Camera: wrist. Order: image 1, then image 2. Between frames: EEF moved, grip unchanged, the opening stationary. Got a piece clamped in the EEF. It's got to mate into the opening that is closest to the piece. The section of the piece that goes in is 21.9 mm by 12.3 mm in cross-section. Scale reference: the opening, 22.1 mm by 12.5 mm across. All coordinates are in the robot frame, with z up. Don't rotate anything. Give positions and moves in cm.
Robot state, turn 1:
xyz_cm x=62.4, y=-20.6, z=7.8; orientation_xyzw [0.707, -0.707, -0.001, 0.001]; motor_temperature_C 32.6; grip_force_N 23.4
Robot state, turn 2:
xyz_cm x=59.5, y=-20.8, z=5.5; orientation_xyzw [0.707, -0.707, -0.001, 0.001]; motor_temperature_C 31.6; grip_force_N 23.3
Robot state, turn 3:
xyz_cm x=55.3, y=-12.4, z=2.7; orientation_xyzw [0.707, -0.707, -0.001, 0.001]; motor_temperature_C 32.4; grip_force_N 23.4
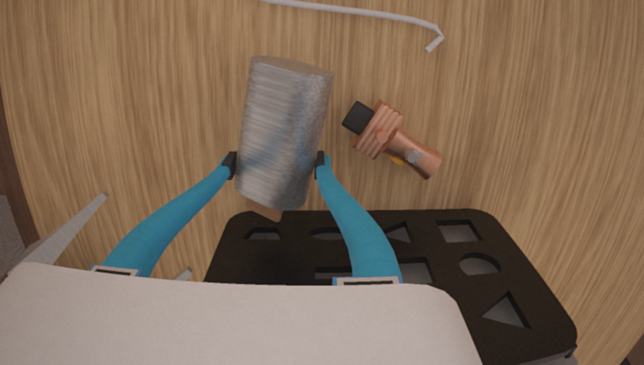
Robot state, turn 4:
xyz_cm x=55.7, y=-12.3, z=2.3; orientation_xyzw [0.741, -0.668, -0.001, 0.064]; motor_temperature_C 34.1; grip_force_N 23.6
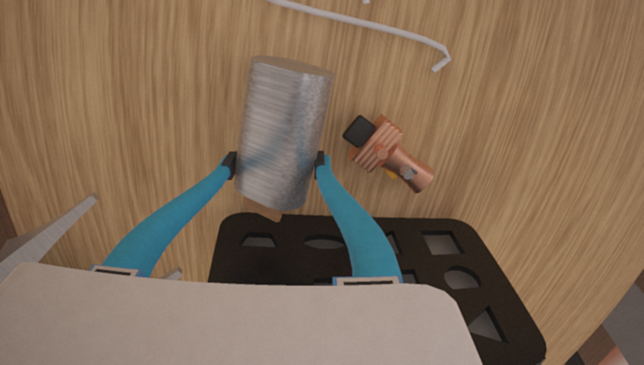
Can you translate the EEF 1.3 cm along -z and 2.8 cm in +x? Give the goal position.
x=58.5, y=-12.3, z=1.0

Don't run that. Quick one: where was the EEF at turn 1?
x=62.4, y=-20.6, z=7.8
